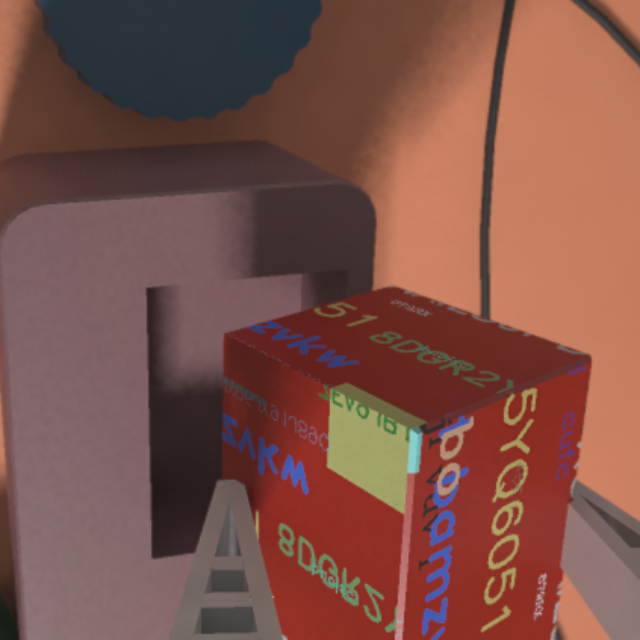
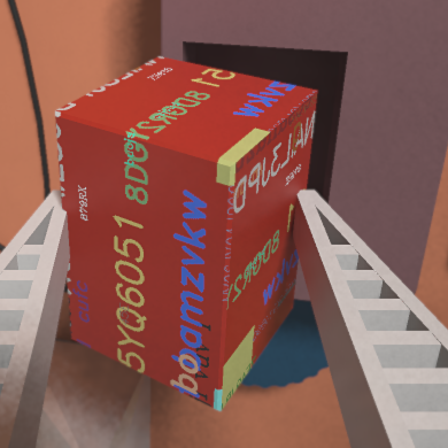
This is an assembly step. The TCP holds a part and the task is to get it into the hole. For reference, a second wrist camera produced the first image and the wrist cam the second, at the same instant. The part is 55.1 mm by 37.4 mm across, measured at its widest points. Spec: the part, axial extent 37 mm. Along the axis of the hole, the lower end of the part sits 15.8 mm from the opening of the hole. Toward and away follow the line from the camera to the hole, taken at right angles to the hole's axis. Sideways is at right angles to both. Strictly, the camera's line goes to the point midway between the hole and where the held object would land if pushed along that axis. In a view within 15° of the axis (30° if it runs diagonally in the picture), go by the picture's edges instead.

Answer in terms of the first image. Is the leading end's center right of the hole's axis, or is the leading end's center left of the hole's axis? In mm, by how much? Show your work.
Leading end at [305, 455], hole at [247, 418]
Gap along the axis ≈ 15.8 mm
Pushed straight in, it lands at [273, 413]
Its miss has a component of 23.6 px right
Scale that way ≈ 5.28 px/mm
Offset = 23.6 / 5.28 = 4.5 mm
So: right, 4.5 mm

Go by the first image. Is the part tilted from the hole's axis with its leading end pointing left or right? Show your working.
Leading end at [305, 455]
30 mm back along its center line: [448, 543]
If it were straight, that would be at [386, 561]
The difference has a component of 62.5 px right
At about 6.96 px/mm, that's 62.5 / 6.96 = 9.0 mm
Its rear end leans asin(9.0 / 30) = 17° that way, so its leading end points left
So: left
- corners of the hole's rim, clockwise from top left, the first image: [146, 287], [348, 269], [336, 532], [151, 559]
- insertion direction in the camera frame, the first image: [-0.19, -0.26, 0.94]
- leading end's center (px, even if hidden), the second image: [228, 183]
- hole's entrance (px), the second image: [256, 152]
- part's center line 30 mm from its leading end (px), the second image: [159, 247]
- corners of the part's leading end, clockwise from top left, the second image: [163, 58], [315, 91], [291, 302], [162, 253]
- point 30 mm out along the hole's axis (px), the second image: [246, 217]
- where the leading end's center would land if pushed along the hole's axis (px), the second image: [235, 151]
